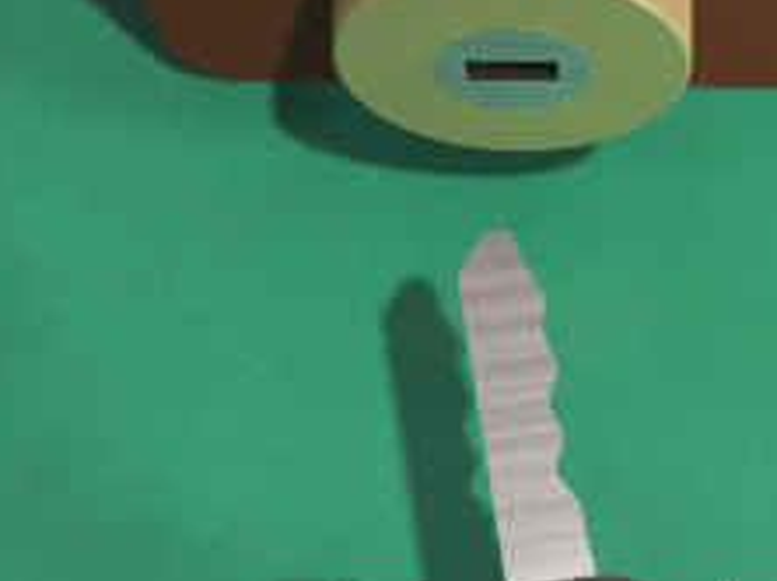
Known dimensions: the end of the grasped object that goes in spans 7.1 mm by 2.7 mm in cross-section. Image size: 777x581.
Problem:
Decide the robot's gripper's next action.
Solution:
Swing the grasped object's rear end 10° left, pivoting on its tip. Move the grasped object 1 mm right and 1 mm farther from the camera. Then guide it straight in.
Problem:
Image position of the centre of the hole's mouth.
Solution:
[512, 70]
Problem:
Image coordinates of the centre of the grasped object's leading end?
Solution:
[497, 238]
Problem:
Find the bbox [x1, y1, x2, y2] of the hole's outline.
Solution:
[464, 59, 559, 80]
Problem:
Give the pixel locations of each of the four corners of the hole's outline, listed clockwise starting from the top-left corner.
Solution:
[464, 59], [558, 60], [559, 80], [467, 79]
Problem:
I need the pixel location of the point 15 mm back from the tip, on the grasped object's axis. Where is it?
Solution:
[526, 418]
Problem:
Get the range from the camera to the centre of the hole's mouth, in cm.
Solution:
14.7 cm
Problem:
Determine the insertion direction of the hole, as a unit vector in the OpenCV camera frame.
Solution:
[0.01, -0.98, 0.18]
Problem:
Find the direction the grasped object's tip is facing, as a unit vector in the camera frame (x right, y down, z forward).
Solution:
[-0.16, -0.98, 0.15]
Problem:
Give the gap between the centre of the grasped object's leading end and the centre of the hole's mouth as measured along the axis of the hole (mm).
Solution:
15
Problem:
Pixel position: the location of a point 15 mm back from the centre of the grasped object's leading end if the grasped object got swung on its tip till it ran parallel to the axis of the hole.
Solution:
[492, 419]
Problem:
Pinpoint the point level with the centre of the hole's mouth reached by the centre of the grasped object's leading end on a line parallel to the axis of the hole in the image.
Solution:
[500, 65]
